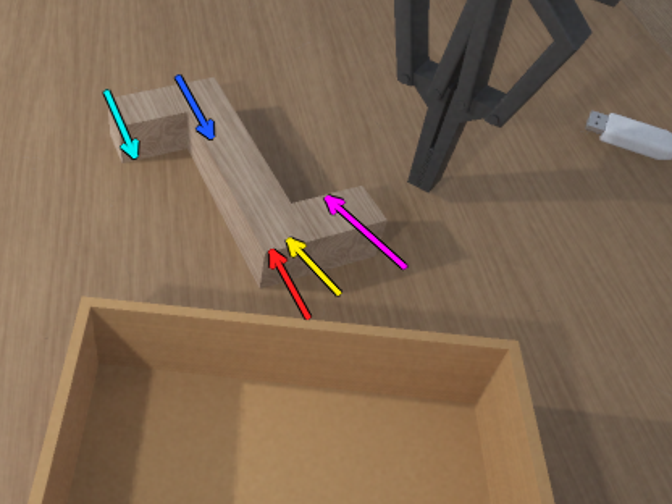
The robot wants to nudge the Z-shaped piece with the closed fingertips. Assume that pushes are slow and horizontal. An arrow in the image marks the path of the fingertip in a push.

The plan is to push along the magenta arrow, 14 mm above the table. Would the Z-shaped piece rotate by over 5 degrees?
Yes
